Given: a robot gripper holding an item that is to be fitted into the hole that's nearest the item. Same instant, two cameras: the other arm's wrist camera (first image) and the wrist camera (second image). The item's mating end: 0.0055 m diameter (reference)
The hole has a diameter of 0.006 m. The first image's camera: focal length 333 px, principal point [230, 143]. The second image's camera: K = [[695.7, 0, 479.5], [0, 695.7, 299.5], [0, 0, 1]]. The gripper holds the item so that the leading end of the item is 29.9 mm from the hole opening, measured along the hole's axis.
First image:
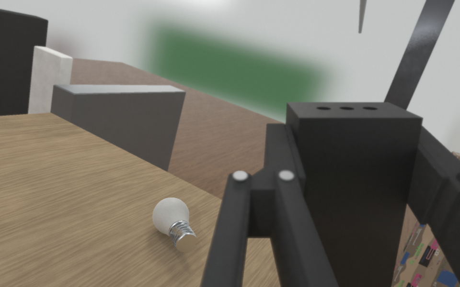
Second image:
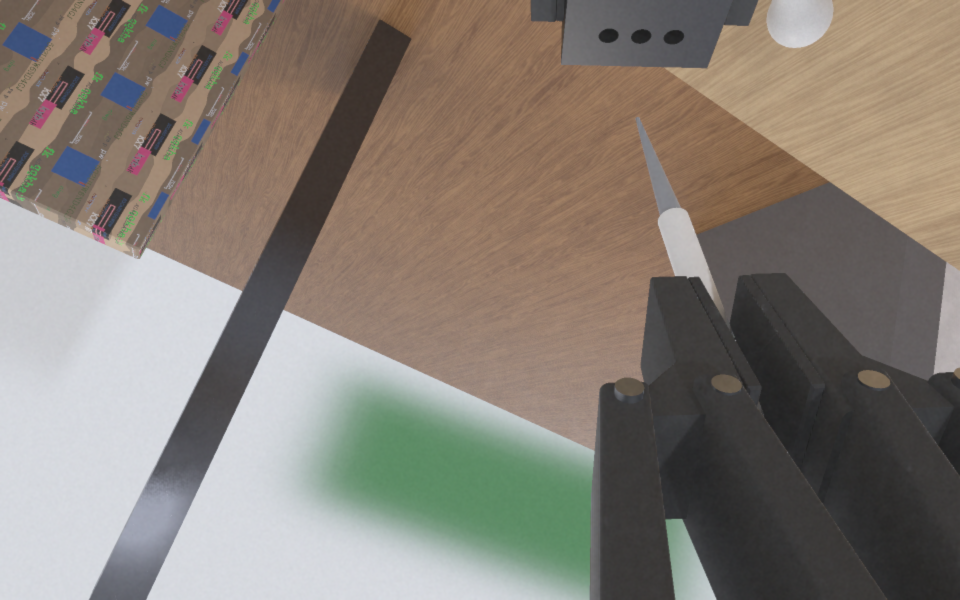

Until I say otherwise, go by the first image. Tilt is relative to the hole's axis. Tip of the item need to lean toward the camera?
Yes
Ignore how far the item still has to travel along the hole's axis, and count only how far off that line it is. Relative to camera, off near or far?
Far
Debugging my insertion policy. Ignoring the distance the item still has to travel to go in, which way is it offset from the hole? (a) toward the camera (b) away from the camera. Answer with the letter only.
b
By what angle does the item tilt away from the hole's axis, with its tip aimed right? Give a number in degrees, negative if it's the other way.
1
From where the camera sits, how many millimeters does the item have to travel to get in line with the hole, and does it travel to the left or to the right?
1.6 mm, to the left
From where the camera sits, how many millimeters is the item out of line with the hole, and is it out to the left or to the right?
1.6 mm, to the right
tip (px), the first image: [359, 32]
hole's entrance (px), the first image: [346, 108]
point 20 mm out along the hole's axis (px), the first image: [352, 59]
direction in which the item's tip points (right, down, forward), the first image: [0.13, 0.79, 0.60]
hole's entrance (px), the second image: [641, 36]
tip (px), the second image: [637, 118]
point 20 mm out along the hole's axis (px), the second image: [642, 90]
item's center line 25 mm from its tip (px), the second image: [657, 174]
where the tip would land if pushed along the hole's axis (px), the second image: [635, 36]
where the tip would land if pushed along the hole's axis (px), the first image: [351, 108]
